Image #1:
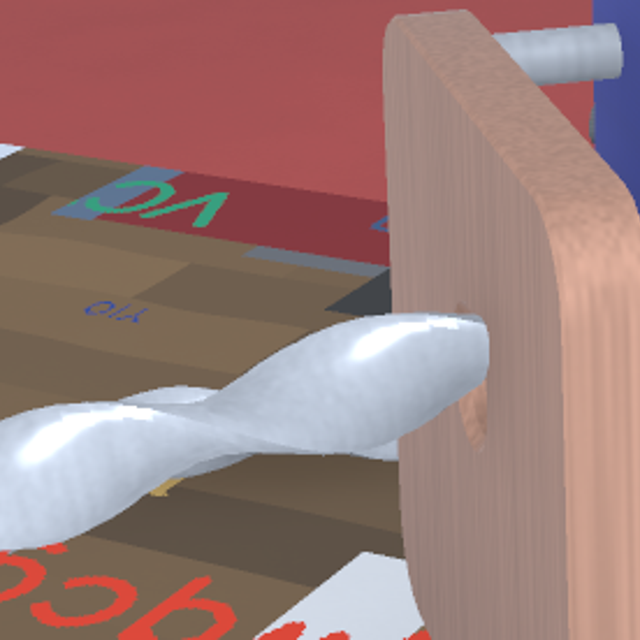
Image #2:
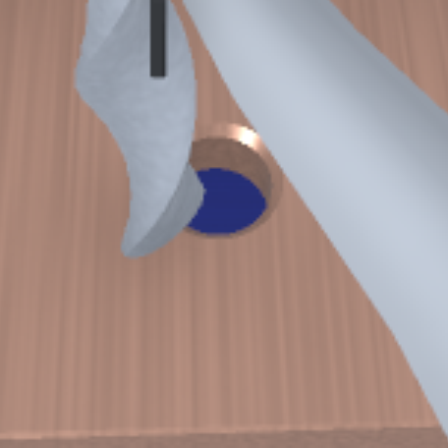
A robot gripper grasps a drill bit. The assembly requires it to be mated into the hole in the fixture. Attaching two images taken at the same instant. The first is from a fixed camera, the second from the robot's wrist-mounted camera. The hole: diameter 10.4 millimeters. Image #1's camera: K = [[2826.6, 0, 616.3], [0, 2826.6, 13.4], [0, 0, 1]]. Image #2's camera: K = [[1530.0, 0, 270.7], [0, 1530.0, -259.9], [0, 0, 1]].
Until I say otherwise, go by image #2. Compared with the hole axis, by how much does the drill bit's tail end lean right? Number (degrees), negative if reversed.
-8

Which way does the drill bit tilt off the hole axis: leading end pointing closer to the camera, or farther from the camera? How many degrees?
closer, 6°

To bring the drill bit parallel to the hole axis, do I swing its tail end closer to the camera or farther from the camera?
closer

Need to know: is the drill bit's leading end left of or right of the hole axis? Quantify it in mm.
left, 5 mm

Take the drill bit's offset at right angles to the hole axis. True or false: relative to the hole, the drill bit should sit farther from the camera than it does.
True

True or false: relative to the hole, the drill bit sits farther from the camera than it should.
False
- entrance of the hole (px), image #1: (469, 376)
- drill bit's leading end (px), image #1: (475, 351)
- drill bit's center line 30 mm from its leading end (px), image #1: (107, 458)
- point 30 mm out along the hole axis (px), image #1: (97, 423)
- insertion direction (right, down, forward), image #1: [0.96, -0.09, 0.26]
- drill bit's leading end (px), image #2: (163, 218)
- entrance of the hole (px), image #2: (218, 178)
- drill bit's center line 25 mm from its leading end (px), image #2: (126, 35)
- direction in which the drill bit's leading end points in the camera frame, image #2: [0.08, 0.79, 0.60]
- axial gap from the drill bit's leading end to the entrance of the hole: 1 mm
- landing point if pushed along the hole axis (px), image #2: (163, 221)
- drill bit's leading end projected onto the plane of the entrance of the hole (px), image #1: (482, 350)
